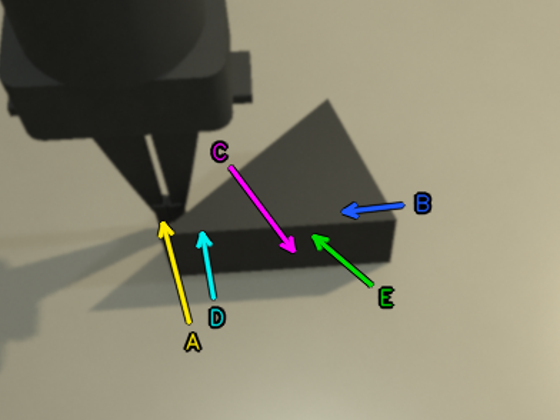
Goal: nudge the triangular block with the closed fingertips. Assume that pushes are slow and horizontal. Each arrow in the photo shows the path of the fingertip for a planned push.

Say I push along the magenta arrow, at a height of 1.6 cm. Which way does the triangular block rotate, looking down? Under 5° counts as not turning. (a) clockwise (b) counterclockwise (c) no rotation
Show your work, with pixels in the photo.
The push goes from (230, 167) to (293, 250).
In the photo, it goes mostly down.
The center of mass is at (297, 205). Projected to the push's height, it's at (297, 212).
The push's line passes left of the center of mass.
Pushing down, left of the center of mass, turns it counterclockwise.
Answer: b
